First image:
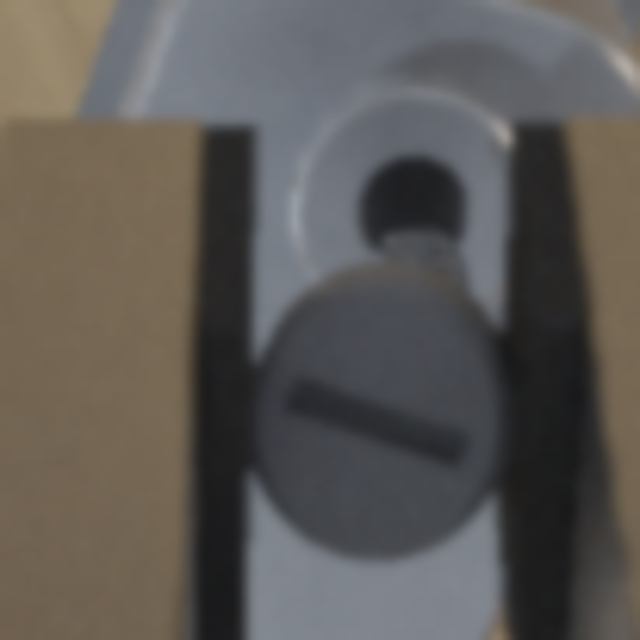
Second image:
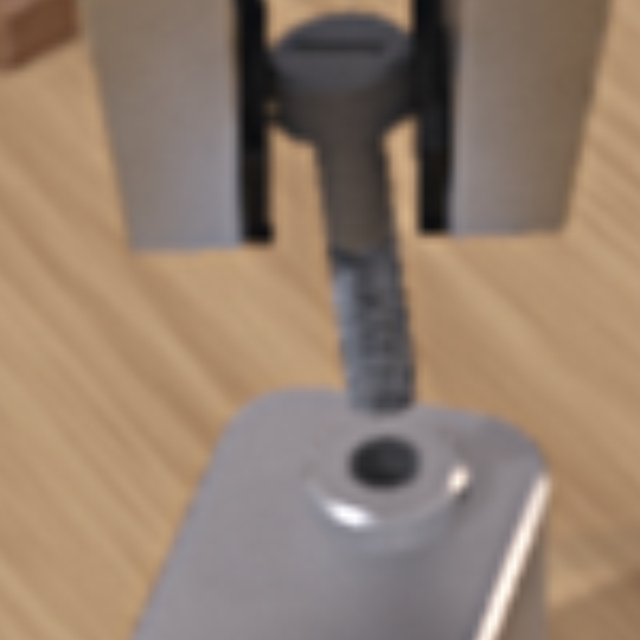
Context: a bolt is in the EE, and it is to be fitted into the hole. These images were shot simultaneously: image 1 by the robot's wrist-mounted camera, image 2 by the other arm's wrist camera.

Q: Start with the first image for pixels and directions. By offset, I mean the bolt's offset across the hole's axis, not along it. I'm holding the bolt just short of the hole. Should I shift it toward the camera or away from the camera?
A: I should shift it toward the camera.

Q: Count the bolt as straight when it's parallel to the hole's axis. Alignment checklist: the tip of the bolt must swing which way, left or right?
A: left

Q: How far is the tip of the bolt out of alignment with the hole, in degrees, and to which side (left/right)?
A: 3 degrees, right

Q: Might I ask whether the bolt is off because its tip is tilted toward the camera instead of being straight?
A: No

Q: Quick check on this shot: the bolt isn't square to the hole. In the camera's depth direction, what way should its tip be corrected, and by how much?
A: Toward the camera, 9°

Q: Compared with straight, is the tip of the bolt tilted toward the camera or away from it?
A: The tip is tilted 9° away from the camera.
